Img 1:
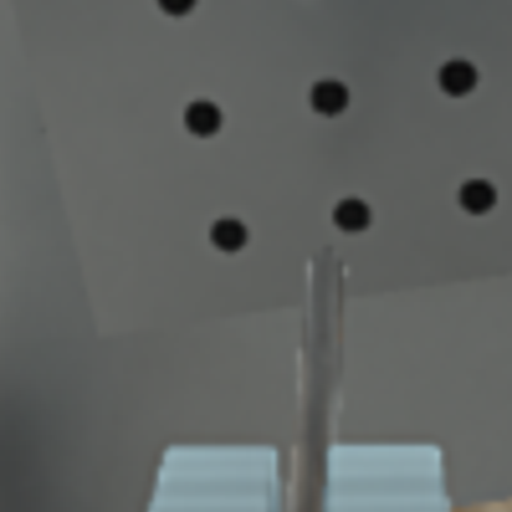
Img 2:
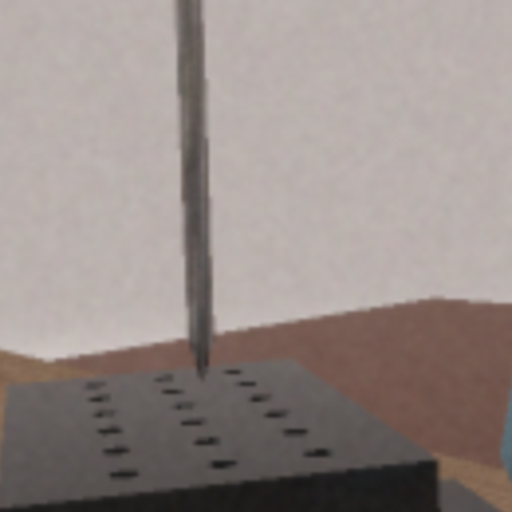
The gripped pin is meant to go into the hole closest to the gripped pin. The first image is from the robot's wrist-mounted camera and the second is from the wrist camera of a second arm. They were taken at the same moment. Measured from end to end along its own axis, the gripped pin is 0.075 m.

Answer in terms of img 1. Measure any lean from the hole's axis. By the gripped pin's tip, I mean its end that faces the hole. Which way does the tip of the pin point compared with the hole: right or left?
Left
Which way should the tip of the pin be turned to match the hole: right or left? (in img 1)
Right
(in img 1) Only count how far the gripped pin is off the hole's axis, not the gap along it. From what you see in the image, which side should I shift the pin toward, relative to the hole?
The right
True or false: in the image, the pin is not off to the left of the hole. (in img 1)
False
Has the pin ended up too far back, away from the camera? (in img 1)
No
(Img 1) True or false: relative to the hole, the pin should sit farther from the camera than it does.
True
